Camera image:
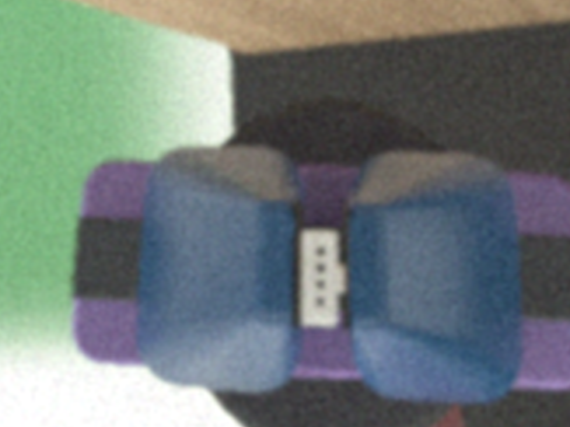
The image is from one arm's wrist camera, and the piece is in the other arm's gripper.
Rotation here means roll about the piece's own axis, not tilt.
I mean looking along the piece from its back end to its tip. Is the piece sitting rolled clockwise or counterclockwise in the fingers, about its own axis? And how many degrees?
0°
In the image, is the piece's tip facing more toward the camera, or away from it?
toward
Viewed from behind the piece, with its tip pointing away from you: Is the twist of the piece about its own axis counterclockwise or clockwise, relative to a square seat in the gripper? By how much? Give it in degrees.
0°
